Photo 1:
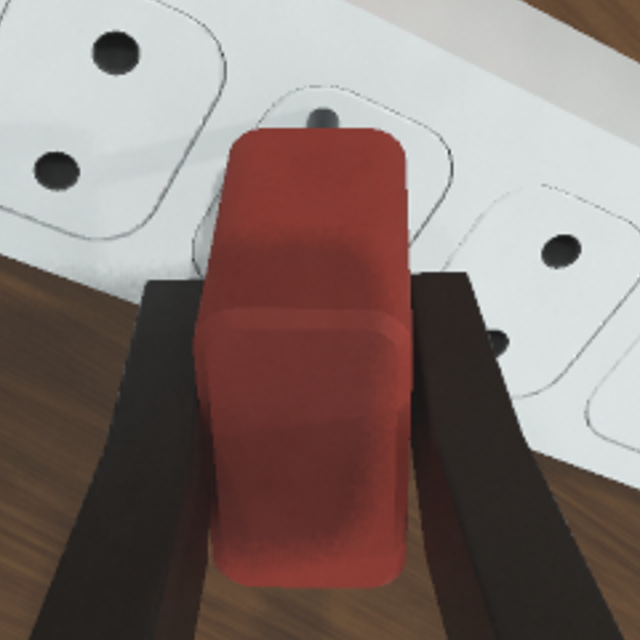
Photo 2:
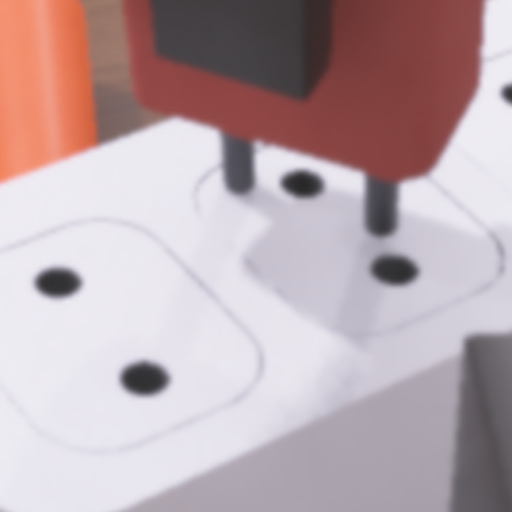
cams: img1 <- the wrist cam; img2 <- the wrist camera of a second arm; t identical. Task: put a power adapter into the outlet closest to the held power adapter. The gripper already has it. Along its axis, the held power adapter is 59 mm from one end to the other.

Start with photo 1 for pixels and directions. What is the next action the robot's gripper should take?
Tilt the power adapter's tail end 9 degrees right and 4 degrees to the far side, pivoting on its tip. Roll it 31 degrees clockwise, as seen from its tail end. Shift the power adapter 1.4 mm left and 5.1 mm to the far side. Then slide it straight in.
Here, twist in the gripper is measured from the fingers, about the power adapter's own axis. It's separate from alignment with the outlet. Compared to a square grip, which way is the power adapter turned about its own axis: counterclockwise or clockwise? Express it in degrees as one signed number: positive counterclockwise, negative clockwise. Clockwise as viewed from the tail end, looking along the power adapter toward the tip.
0
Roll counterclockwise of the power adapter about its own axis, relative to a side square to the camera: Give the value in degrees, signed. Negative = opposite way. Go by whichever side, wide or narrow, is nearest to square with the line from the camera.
4
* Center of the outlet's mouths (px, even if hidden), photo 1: (321, 213)
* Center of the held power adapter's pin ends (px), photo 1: (324, 183)
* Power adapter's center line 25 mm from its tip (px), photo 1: (317, 284)
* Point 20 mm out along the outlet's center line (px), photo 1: (340, 296)
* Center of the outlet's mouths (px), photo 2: (347, 225)
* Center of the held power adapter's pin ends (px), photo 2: (310, 205)
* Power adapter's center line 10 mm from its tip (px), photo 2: (308, 148)
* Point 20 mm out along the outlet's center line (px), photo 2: (362, 92)
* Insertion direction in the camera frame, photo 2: [-0.03, 0.68, 0.73]
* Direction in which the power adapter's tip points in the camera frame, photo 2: [0.07, 0.59, 0.81]
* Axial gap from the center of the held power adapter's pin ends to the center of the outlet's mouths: 0.8 mm
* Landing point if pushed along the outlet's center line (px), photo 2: (309, 210)
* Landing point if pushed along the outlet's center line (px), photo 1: (323, 180)
